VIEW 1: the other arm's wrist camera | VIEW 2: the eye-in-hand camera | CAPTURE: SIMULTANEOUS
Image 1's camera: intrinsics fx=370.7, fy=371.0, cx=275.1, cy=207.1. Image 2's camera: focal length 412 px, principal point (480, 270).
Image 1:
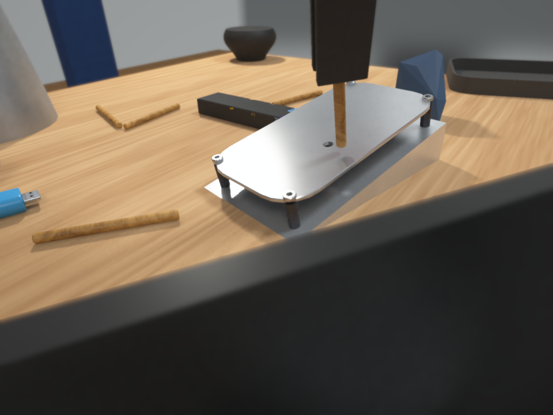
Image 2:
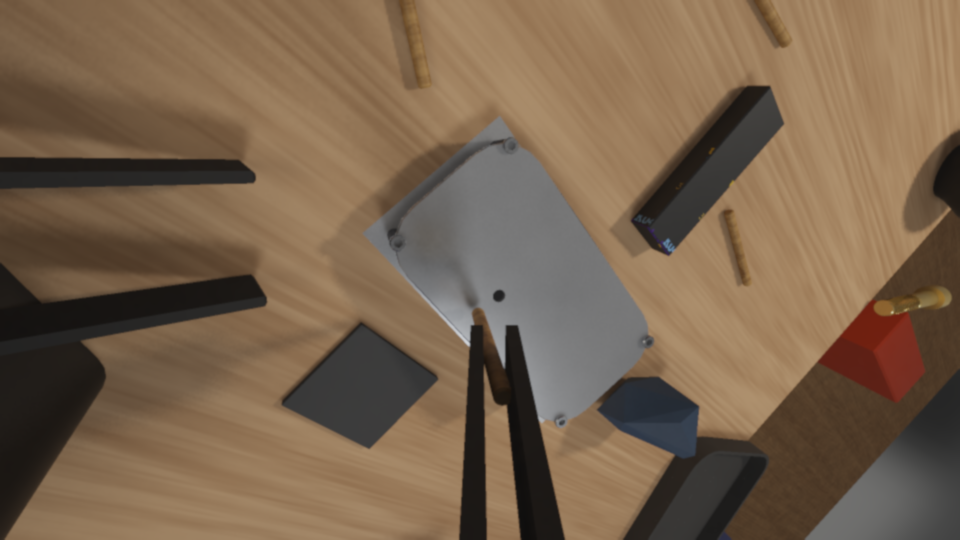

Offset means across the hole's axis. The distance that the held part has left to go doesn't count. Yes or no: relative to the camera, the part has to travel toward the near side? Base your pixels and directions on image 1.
No
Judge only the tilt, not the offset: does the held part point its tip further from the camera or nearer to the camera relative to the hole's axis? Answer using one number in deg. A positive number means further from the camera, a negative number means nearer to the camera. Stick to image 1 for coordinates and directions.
10.0
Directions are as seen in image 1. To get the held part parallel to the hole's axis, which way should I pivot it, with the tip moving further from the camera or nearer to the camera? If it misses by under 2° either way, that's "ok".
Nearer
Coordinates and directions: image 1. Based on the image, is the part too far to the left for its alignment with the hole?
No
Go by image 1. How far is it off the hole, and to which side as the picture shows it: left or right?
6 mm to the right
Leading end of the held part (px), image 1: (341, 145)
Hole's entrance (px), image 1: (328, 144)
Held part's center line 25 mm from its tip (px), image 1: (339, 94)
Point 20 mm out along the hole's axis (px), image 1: (324, 102)
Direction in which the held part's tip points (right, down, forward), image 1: [0.16, 0.65, 0.75]
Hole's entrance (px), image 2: (499, 295)
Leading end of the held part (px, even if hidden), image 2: (477, 313)
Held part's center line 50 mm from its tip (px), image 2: (499, 384)
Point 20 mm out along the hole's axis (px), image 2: (519, 314)
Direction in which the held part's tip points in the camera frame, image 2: [-0.10, -0.23, 0.97]
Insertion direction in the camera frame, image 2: [-0.27, -0.24, 0.93]
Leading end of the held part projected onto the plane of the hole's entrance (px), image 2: (475, 309)
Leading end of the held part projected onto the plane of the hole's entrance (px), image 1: (341, 152)
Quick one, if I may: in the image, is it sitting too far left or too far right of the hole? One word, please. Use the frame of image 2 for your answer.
left
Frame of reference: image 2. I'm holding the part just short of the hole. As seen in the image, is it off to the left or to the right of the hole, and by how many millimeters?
To the left, 9 mm
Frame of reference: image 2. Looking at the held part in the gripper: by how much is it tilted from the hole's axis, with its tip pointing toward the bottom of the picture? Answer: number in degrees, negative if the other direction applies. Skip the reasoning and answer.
1.2
